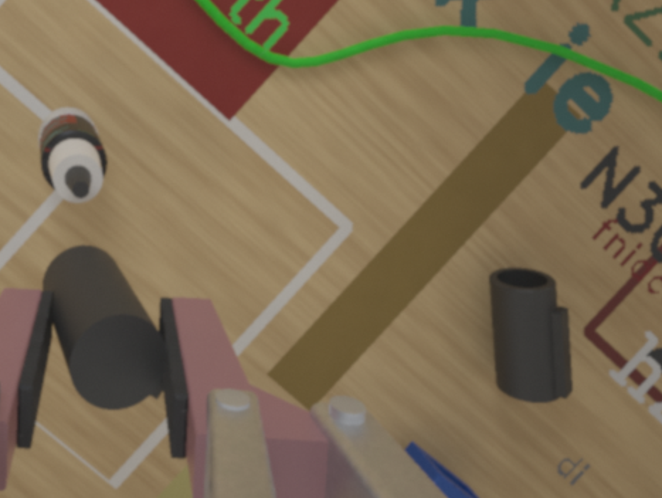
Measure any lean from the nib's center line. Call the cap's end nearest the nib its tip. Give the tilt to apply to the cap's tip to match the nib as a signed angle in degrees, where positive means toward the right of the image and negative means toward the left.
+6.7°

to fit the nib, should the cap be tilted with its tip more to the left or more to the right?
right

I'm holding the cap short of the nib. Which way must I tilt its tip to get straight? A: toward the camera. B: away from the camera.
B

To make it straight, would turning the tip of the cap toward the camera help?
No

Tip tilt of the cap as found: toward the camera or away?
As found, the tip is tilted 2.3° toward the camera.

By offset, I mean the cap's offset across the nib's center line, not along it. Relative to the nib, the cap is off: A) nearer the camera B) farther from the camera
B

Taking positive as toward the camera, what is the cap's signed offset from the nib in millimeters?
-19.0 mm

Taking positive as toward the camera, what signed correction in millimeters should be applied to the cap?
+19.0 mm
